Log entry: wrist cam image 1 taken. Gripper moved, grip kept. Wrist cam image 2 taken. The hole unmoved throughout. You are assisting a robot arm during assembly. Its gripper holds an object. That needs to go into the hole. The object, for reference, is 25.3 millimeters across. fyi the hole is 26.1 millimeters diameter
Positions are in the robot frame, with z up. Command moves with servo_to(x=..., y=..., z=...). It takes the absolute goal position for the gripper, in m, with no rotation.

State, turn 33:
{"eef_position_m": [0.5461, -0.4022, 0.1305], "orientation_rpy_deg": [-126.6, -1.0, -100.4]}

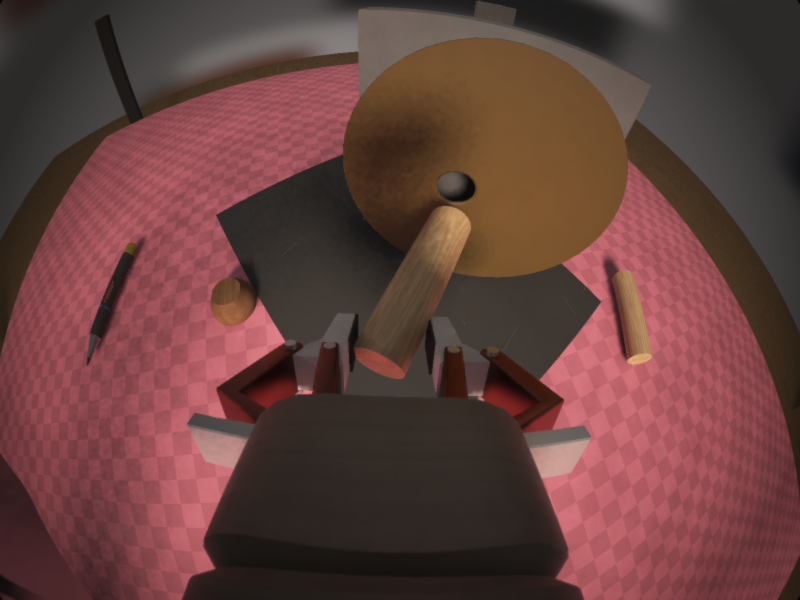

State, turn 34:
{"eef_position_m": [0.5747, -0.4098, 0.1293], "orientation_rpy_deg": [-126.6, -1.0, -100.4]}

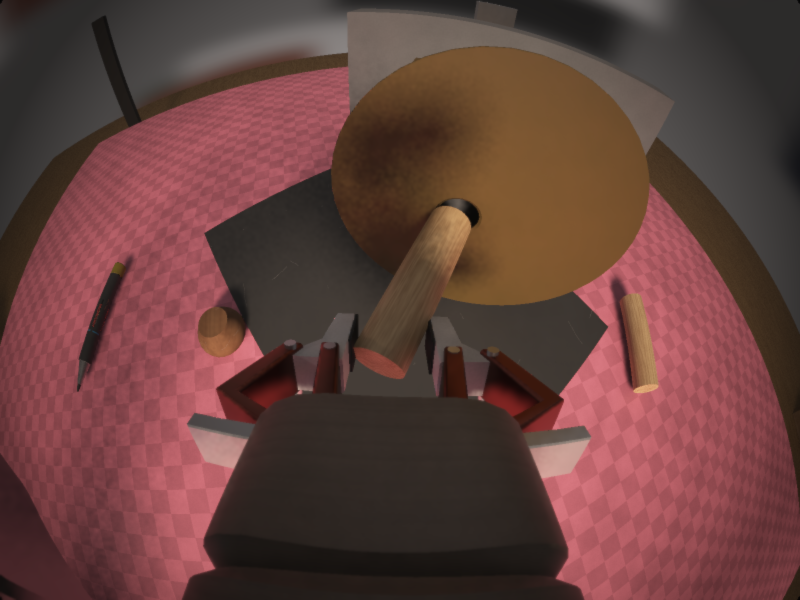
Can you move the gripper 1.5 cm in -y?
servo_to(x=0.5747, y=-0.4248, z=0.1293)
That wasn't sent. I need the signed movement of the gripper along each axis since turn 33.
[0.0286, -0.0076, -0.0012]
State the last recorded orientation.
[-126.6, -1.0, -100.4]
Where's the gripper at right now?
[0.5747, -0.4098, 0.1293]
